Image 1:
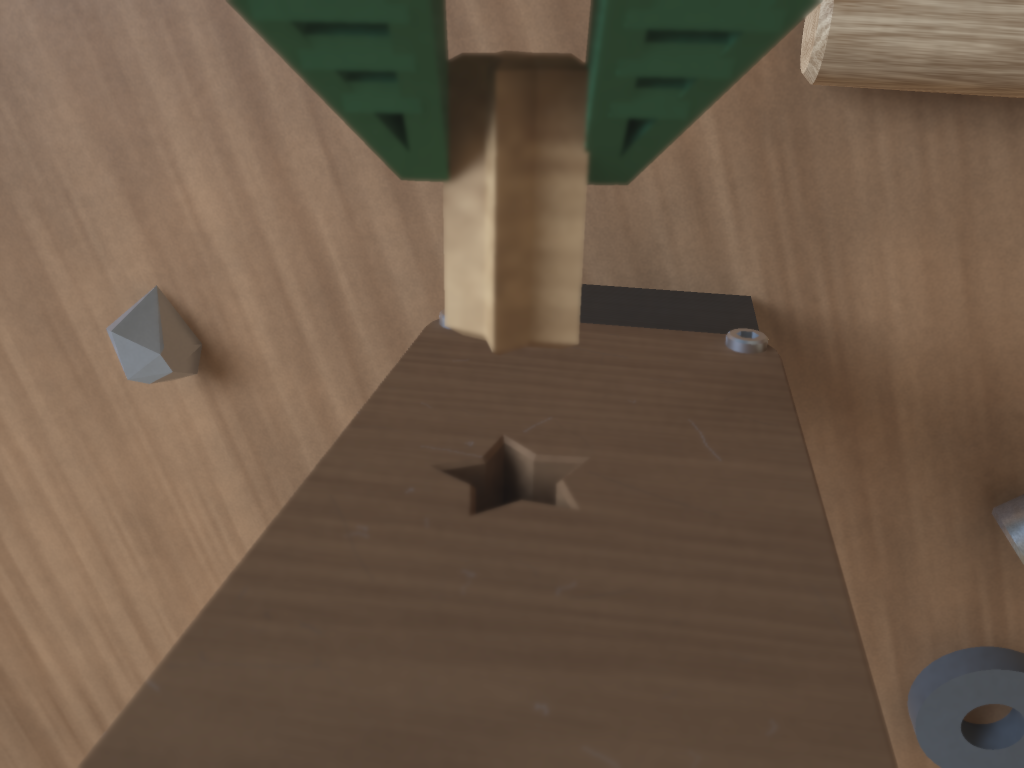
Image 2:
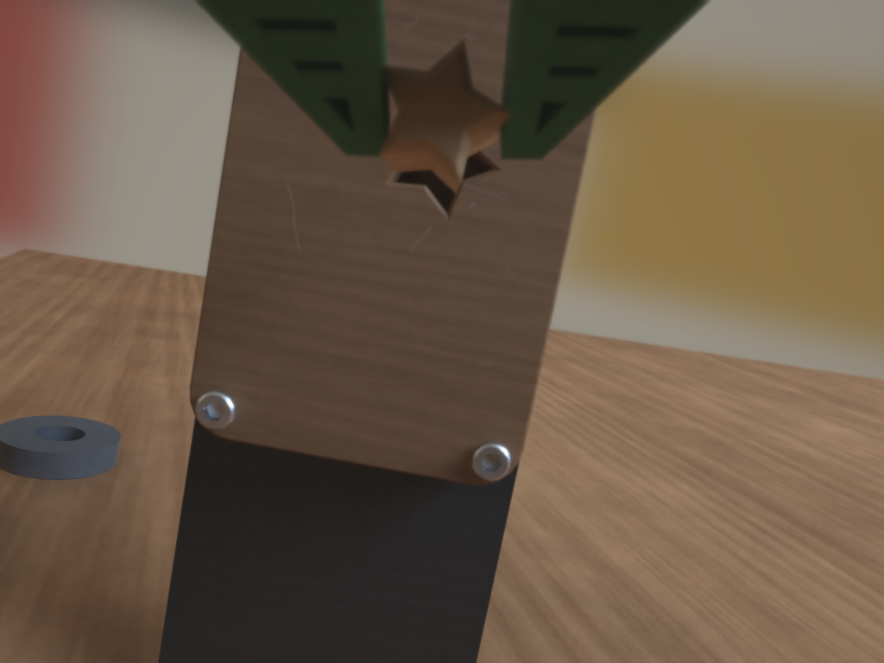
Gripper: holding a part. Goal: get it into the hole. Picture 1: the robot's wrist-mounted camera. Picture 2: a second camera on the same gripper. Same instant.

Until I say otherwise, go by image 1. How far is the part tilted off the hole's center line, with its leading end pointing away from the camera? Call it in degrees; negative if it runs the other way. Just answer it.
0
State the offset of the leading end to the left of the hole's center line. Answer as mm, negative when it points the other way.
0
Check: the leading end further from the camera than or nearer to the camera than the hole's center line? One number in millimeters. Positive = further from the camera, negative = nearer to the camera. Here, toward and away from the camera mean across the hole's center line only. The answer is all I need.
-1
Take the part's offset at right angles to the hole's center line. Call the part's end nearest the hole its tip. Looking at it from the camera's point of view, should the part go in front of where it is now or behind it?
behind
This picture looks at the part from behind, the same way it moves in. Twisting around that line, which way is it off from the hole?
Counterclockwise.
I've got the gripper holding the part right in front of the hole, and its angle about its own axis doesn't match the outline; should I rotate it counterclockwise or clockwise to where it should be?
Rotate it 10° clockwise.
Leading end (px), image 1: x=517, y=335
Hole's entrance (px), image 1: x=514, y=474
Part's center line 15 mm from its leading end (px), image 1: x=520, y=200
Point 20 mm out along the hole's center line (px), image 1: x=518, y=317
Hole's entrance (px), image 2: x=440, y=158
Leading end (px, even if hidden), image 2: x=440, y=140
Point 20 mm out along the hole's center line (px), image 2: x=439, y=146
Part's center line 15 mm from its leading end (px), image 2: x=440, y=127
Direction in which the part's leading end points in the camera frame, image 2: [-0.01, -0.13, 0.99]
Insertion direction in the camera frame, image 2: [0.00, -0.14, 0.99]
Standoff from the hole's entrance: 18 mm
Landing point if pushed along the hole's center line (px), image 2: x=440, y=152
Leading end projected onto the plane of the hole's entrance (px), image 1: x=513, y=478
